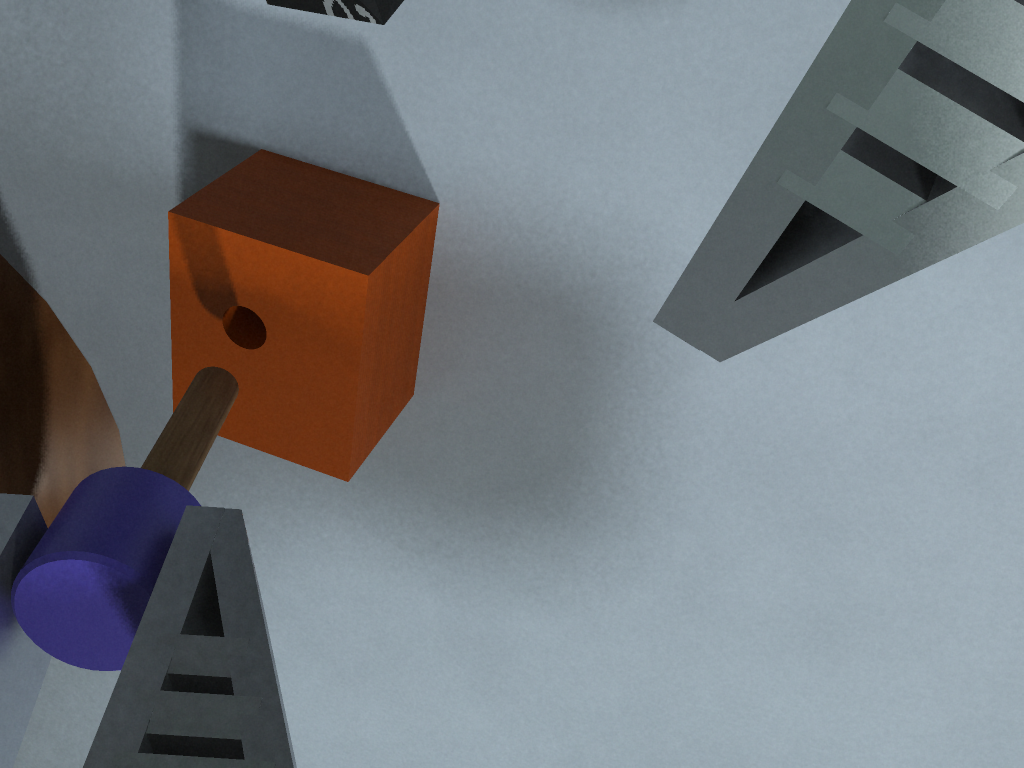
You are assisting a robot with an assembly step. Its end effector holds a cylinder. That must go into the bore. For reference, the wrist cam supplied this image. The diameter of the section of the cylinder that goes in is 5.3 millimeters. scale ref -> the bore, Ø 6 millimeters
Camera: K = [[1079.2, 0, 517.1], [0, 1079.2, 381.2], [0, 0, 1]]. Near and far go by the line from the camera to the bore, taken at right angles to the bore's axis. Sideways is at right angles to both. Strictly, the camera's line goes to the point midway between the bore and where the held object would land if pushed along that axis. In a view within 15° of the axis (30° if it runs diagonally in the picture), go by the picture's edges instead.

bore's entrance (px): [244, 327]
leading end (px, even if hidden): [217, 383]
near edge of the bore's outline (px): [257, 315]
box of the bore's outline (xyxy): [222, 305, 266, 349]
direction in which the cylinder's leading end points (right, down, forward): [0.04, -0.50, 0.86]
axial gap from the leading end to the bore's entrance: 6.9 mm
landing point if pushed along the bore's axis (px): [247, 354]
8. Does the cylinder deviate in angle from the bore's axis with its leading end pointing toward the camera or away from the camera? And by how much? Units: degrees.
away, 12.9 deg
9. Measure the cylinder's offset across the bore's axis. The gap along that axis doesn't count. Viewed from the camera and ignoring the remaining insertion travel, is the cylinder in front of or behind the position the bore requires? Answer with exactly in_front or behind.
behind
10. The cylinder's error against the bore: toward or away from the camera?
Away
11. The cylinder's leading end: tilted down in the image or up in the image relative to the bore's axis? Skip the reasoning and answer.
up
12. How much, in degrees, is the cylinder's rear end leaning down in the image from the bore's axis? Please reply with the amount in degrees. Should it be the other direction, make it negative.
9.6
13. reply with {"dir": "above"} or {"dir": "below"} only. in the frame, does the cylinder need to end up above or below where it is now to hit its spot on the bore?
{"dir": "above"}
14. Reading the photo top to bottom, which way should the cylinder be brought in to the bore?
Toward the top
